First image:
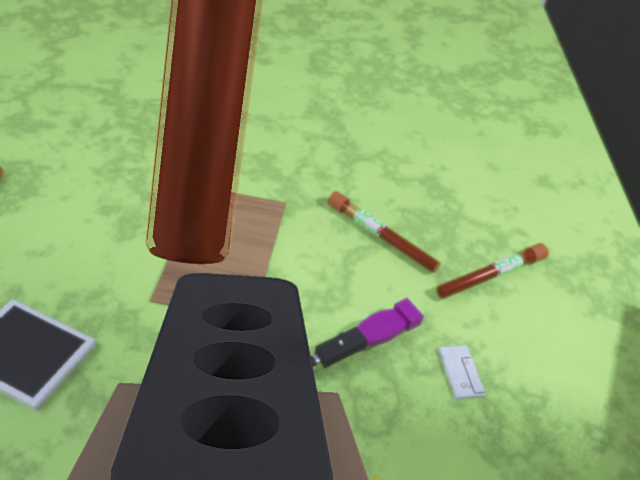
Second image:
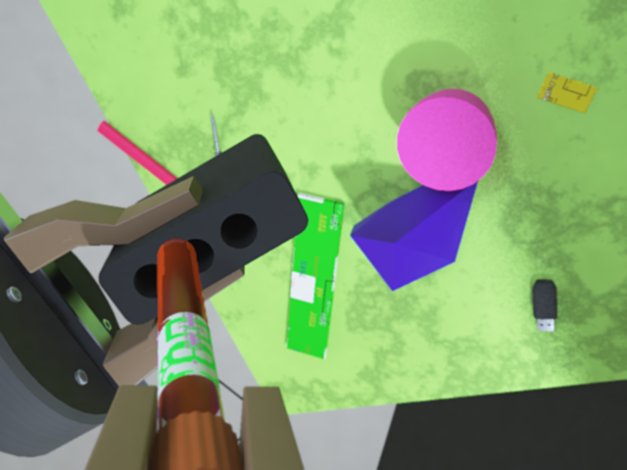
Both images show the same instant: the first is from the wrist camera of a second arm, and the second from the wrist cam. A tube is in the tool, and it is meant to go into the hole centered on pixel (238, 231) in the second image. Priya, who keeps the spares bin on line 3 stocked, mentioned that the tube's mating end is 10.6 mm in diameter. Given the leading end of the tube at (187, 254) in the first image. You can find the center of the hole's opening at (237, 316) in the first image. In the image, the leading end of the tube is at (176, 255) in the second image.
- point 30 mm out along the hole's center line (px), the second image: (242, 264)
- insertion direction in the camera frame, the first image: [-0.10, 0.96, 0.26]
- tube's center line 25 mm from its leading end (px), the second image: (179, 289)
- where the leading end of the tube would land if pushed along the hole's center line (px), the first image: (181, 360)
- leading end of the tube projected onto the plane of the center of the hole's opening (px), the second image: (179, 239)
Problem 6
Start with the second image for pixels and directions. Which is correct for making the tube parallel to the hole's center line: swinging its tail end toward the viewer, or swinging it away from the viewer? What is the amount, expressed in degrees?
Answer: 1 deg toward
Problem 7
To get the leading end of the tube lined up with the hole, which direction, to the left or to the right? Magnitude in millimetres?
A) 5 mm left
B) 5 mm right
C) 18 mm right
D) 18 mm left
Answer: C
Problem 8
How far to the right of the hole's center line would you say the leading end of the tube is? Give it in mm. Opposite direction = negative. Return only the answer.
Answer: -18
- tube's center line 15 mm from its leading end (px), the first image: (201, 136)
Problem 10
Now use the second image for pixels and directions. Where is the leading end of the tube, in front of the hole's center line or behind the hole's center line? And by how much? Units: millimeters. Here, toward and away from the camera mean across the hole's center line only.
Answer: 3 mm behind
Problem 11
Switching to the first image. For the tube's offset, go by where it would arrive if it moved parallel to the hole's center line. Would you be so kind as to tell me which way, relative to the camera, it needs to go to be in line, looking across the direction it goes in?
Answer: Away from the camera
